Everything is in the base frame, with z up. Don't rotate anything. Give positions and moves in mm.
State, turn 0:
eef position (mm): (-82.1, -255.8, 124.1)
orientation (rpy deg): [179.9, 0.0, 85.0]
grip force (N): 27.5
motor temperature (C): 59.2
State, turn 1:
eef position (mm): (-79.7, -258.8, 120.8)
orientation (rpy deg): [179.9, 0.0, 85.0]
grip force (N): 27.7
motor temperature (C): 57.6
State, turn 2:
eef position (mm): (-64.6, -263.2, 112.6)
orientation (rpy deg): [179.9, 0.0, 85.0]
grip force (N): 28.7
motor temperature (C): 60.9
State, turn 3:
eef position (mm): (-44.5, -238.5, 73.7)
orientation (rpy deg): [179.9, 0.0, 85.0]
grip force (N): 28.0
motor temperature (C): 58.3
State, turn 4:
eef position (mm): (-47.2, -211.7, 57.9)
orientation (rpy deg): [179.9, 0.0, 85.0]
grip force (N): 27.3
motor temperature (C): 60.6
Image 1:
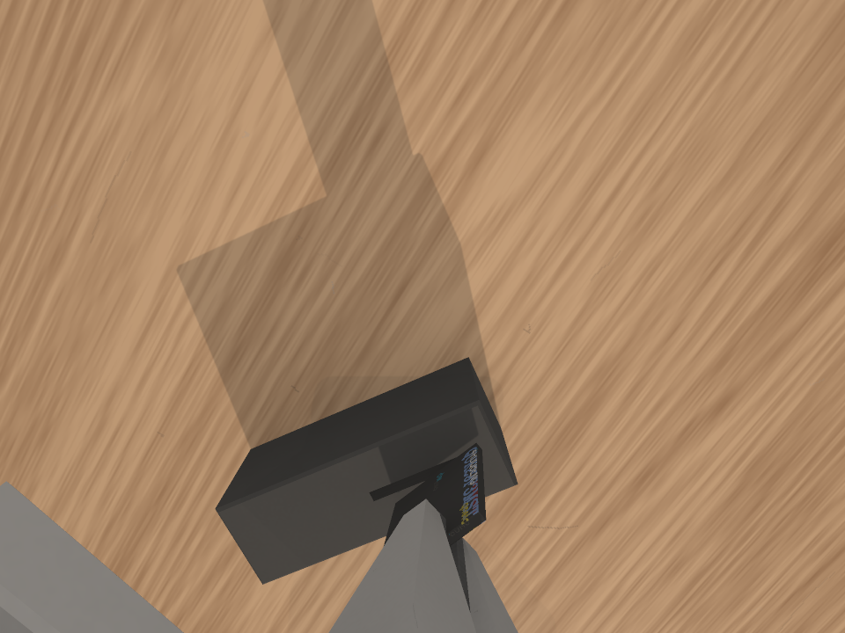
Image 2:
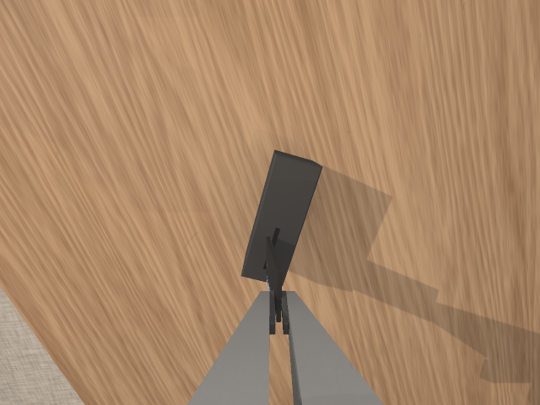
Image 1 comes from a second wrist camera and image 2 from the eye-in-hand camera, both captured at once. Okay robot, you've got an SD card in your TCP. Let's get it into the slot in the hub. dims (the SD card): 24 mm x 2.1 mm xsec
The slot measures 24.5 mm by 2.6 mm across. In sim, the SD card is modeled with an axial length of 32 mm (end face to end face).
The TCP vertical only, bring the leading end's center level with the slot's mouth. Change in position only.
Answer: (0.0, 0.0, -1.5)

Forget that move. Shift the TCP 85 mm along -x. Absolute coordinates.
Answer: (-132.2, -211.7, 57.9)
